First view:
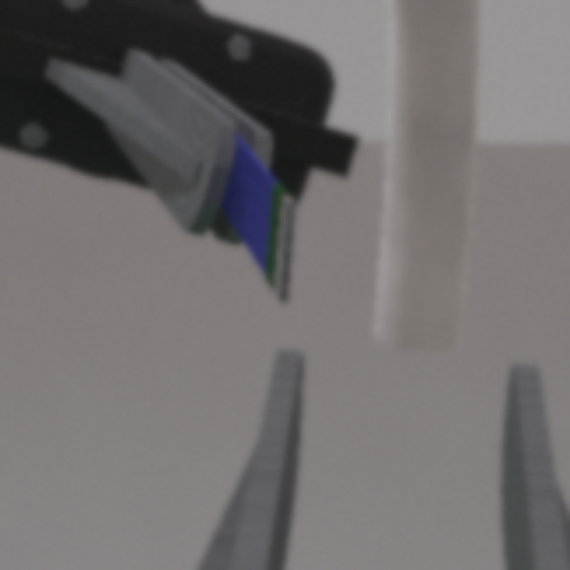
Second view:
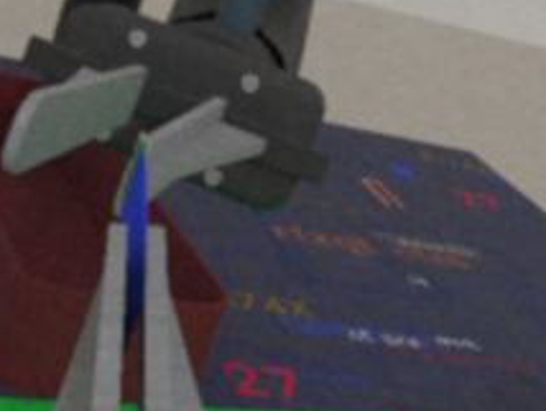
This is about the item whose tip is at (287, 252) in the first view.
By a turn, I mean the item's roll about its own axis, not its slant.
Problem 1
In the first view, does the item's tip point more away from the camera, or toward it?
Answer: Toward

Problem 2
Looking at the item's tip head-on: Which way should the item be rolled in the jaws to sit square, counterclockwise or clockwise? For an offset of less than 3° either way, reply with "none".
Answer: Clockwise

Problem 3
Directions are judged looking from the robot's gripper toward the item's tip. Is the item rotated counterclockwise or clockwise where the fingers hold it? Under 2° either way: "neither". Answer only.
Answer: Clockwise

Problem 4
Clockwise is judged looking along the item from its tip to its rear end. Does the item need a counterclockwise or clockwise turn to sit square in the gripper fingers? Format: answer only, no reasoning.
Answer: Clockwise
